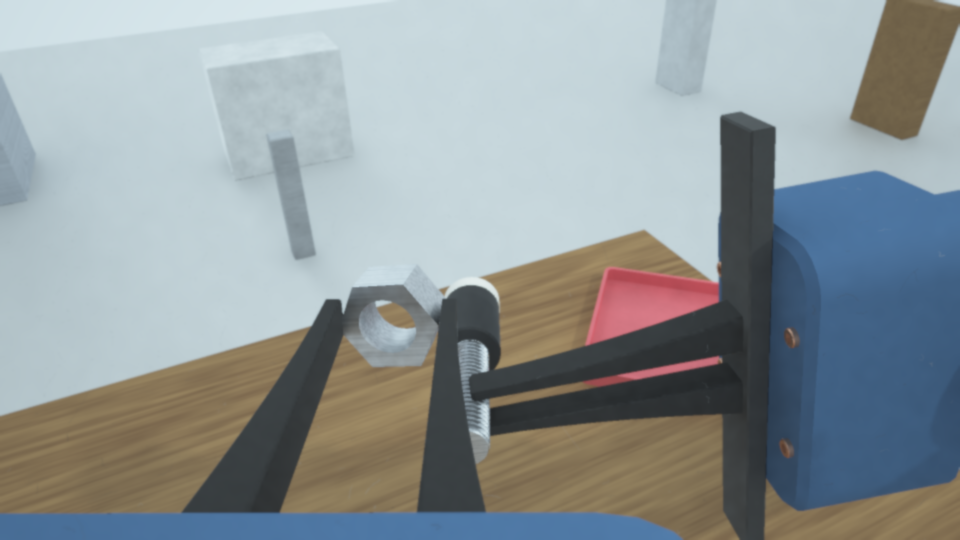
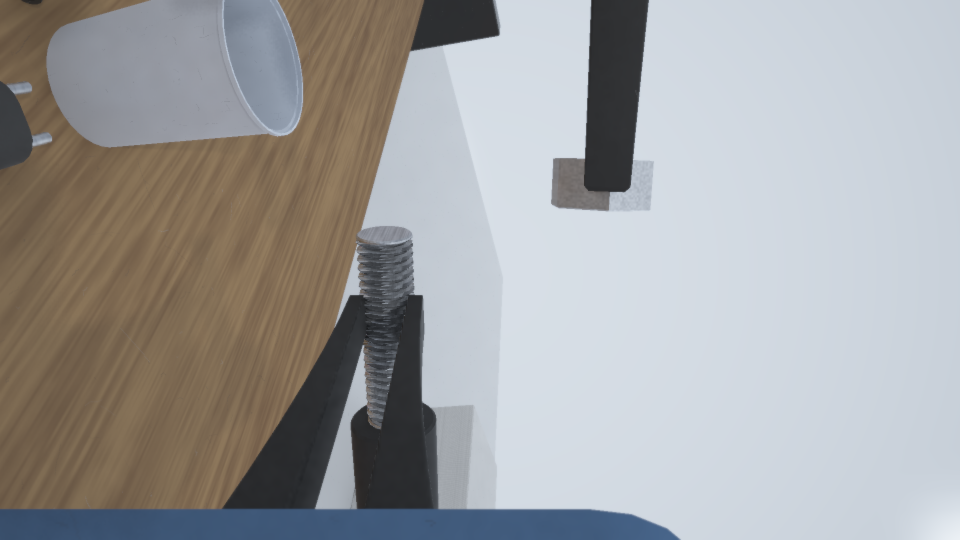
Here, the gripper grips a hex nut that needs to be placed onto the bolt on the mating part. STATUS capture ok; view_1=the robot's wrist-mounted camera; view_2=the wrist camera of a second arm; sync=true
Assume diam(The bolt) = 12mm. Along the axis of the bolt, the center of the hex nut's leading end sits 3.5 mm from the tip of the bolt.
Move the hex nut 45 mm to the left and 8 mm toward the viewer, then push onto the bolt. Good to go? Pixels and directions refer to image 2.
No. Swing the hex nut's tail end 11 deg toward the viewer, pivoting on its leading end. Then make that move, and slide it straight on.
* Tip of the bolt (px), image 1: x=466, y=448
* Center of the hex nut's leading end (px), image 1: x=402, y=304
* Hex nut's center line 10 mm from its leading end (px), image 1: x=387, y=326
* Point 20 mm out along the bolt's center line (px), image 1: x=464, y=507
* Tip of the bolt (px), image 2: x=384, y=233
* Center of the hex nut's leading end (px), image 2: x=598, y=208
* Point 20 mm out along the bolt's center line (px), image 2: x=379, y=135
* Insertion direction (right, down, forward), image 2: [0.00, 0.94, 0.34]
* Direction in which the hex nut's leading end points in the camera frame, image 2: [-0.03, 0.99, 0.15]
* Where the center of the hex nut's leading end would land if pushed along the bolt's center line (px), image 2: x=597, y=224
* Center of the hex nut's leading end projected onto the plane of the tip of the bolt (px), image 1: x=403, y=296
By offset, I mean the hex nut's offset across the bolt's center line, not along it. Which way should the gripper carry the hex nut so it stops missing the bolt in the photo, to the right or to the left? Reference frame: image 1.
It should carry it to the right.
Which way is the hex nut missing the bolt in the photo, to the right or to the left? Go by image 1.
It's missing it to the left.
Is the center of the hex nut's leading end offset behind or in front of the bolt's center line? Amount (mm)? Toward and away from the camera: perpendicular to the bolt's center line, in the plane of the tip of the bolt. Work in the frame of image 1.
In front, 41 mm
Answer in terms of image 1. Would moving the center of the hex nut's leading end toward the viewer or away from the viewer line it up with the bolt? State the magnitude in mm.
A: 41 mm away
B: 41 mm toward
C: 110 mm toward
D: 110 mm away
A
